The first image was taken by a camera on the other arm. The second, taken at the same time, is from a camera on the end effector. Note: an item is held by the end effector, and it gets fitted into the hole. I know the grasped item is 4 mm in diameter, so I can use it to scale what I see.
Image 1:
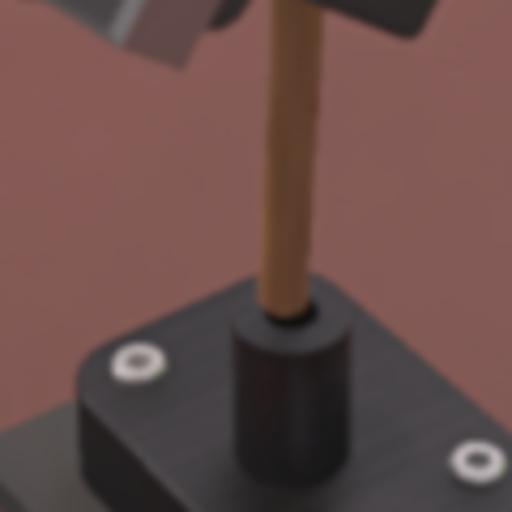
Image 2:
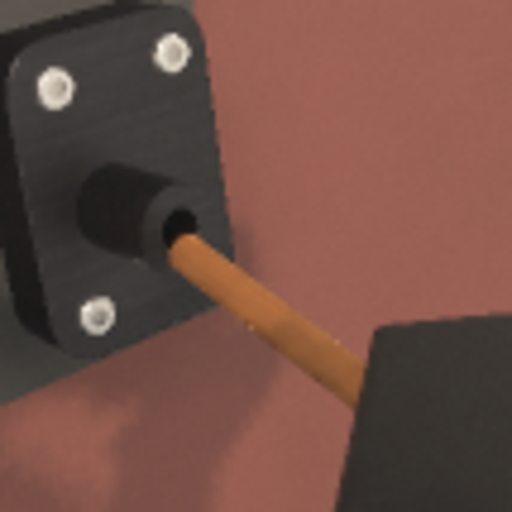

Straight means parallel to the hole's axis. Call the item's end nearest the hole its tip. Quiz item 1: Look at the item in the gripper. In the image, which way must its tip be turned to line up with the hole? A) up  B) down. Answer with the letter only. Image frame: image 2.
B
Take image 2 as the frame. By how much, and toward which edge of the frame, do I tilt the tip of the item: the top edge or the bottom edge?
12° toward the bottom edge
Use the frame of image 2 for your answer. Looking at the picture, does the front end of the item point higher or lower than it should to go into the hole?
higher
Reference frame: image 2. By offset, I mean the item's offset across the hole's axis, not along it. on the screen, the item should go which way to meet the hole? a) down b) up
b
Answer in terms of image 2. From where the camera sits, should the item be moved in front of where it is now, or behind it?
behind
